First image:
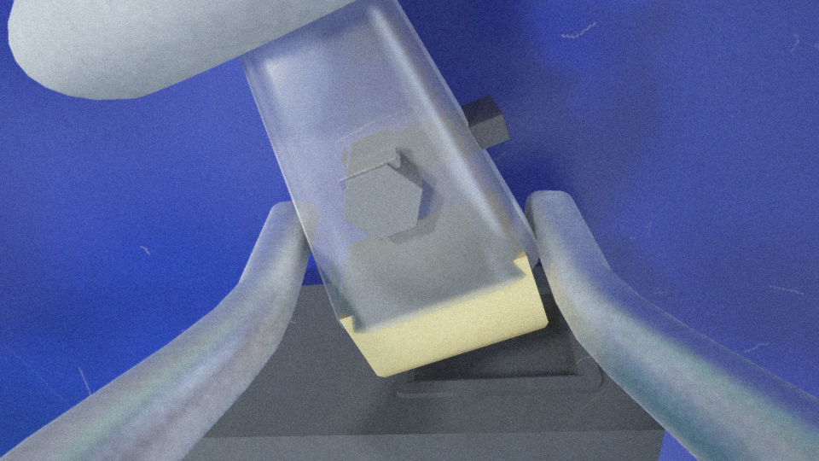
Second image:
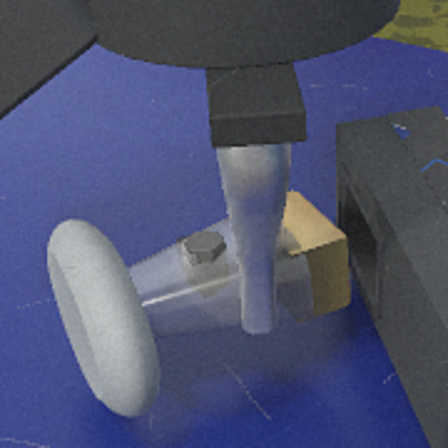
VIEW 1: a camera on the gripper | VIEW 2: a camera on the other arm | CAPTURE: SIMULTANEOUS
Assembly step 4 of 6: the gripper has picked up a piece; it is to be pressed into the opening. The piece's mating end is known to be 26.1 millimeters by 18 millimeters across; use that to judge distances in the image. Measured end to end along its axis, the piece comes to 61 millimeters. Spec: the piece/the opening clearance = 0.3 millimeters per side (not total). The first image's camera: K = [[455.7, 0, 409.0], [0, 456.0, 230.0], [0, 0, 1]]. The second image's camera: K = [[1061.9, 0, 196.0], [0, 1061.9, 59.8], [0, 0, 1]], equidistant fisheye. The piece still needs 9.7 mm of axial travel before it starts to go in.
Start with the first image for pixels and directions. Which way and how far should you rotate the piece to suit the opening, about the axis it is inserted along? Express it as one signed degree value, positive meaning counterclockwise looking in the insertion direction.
-9°
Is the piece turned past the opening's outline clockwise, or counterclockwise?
counterclockwise
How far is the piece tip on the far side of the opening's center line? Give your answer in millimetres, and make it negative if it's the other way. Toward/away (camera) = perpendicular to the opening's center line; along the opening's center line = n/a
-4
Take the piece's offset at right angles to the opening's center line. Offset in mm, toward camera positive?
4 mm
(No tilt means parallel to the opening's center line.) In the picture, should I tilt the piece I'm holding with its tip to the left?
Yes
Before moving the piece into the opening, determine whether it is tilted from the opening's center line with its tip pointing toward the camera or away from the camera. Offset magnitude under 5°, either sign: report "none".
none
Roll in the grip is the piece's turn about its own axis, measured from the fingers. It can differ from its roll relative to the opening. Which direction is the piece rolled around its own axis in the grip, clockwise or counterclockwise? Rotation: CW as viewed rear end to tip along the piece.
counterclockwise
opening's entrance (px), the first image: (490, 330)
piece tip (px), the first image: (454, 312)
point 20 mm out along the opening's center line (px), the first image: (478, 243)
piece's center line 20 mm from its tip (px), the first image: (408, 215)
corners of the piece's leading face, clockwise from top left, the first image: (384, 301), (515, 256), (544, 327), (385, 377)
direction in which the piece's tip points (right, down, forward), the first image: [0.38, 0.77, 0.52]
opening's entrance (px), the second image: (357, 239)
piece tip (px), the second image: (324, 245)
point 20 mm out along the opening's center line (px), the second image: (276, 254)
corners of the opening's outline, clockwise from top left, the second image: (342, 177), (375, 243), (373, 304), (341, 236)
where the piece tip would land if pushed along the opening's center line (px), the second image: (364, 238)
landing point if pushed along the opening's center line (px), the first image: (462, 351)
